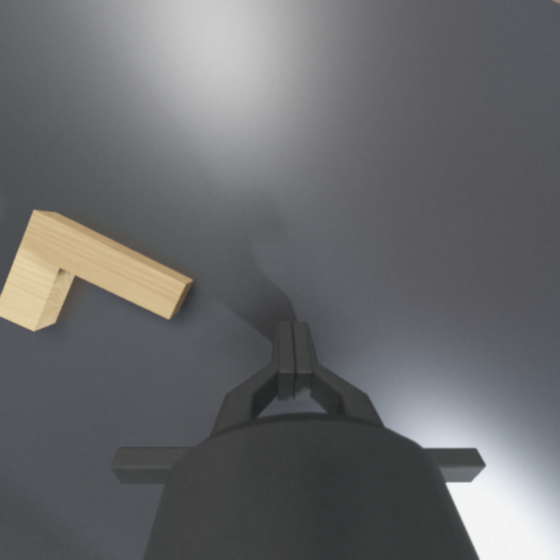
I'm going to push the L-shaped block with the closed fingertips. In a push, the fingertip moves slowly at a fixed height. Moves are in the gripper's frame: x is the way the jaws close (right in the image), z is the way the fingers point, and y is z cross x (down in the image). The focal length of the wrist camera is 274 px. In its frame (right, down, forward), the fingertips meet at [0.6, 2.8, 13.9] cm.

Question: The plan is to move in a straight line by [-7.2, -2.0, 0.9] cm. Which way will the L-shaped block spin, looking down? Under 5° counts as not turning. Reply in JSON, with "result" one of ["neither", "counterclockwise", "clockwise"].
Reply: {"result": "neither"}
